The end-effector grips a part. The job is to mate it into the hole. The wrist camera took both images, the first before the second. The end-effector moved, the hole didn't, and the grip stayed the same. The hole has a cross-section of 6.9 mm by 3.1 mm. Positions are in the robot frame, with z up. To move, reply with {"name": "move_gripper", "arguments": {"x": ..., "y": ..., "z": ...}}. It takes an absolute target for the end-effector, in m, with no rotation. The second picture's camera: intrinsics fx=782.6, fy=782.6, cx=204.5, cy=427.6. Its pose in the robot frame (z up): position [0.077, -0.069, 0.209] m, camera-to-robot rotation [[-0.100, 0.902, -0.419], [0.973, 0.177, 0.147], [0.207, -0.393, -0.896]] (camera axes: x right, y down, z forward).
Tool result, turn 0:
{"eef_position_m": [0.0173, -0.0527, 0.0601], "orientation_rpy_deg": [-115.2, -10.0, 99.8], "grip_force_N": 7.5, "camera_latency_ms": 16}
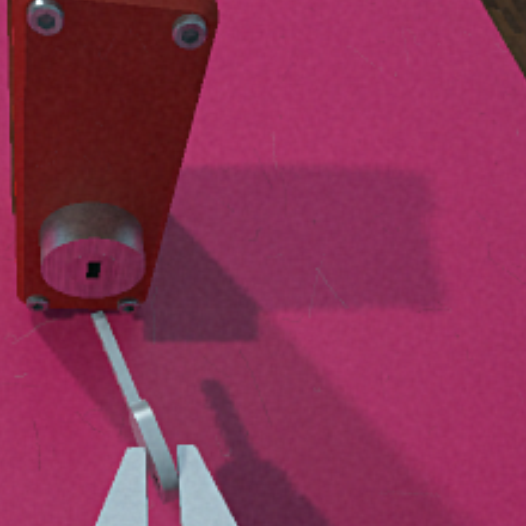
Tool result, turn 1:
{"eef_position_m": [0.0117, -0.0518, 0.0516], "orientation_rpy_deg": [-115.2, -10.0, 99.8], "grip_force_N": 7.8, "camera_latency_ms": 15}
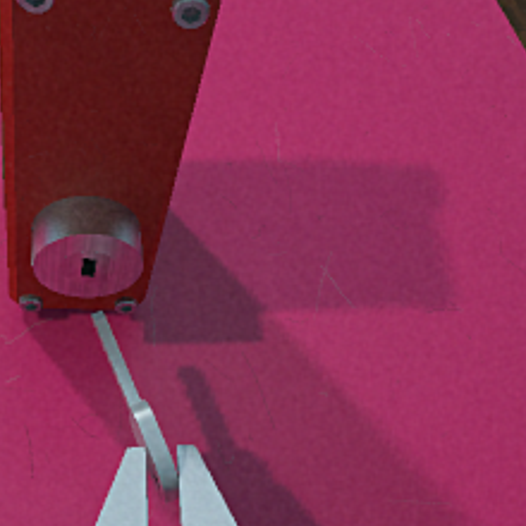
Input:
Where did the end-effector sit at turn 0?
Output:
[0.0173, -0.0527, 0.0601]
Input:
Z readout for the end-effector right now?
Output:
0.0516
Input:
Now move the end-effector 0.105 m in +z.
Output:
{"name": "move_gripper", "arguments": {"x": 0.0117, "y": -0.0518, "z": 0.1566}}
